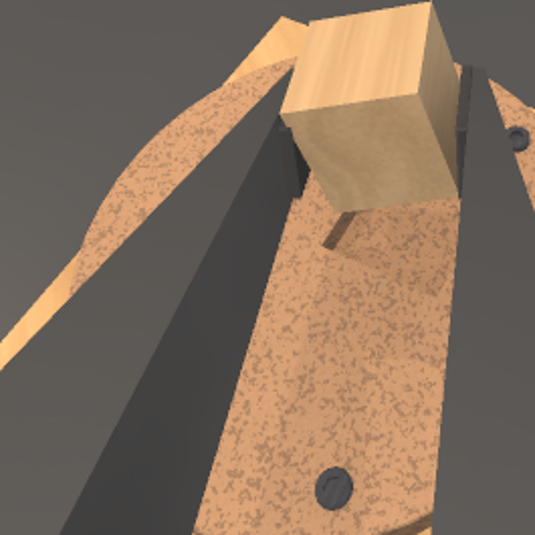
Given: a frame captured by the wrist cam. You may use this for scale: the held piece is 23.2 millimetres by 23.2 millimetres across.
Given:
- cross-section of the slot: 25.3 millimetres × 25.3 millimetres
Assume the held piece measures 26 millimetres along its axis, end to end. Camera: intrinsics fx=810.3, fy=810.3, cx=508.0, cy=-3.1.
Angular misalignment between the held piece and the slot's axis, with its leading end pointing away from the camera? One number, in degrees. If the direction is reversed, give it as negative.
-11.8
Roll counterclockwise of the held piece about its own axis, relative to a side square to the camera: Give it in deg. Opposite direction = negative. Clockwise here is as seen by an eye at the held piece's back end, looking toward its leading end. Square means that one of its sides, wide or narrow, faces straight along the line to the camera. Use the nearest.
-24.5
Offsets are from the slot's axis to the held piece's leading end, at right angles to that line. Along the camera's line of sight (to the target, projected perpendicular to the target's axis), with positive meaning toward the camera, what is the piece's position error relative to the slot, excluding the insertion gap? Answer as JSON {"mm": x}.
{"mm": -4}
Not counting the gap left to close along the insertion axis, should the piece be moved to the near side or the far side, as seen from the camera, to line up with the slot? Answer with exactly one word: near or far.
near
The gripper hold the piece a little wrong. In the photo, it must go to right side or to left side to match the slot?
Left side
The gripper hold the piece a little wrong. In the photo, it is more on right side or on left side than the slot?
Right side
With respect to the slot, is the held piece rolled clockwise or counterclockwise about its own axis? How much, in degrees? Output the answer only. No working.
24.2 deg counterclockwise
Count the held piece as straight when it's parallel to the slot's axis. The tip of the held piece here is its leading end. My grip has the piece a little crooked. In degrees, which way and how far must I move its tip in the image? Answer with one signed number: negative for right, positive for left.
10.2°
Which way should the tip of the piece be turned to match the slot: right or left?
Left
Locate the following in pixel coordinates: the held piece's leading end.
(405, 155)
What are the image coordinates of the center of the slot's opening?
(409, 216)
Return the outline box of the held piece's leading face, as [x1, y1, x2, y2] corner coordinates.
[335, 102, 467, 213]
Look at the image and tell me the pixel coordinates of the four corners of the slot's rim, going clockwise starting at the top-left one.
(386, 145), (493, 188), (436, 298), (321, 245)
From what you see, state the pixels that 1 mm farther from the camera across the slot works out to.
4.5
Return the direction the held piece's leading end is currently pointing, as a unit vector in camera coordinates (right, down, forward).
[0.22, 0.77, 0.60]
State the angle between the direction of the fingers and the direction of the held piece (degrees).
79.6
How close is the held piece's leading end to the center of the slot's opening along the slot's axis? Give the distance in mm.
16 mm
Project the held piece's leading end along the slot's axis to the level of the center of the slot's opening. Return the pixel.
(412, 198)
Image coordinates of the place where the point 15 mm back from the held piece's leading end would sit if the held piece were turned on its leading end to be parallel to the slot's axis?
(397, 109)
